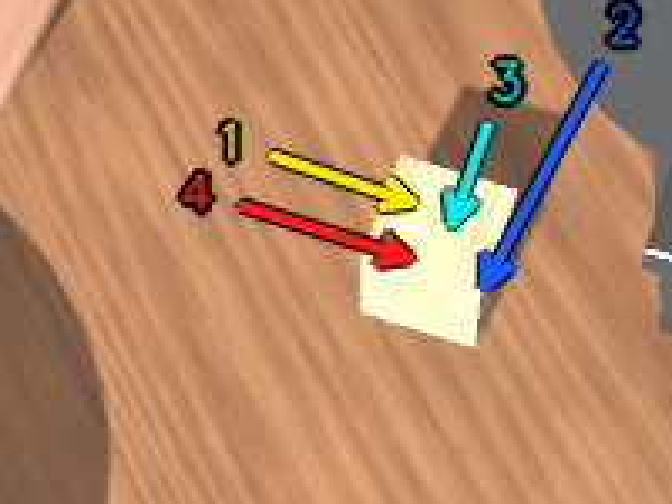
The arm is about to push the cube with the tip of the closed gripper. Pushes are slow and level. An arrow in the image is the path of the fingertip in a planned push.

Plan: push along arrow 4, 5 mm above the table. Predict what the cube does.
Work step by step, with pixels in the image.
The push goes from (241, 205) to (408, 257).
In the image, it goes mostly right.
The center of mass is at (438, 252). Projected to the push's height, it's at (437, 267).
The push's line passes through the center of mass.
Pushing right, through the center of mass, slides it with almost no turn.
Answer: It slides along with almost no turn.
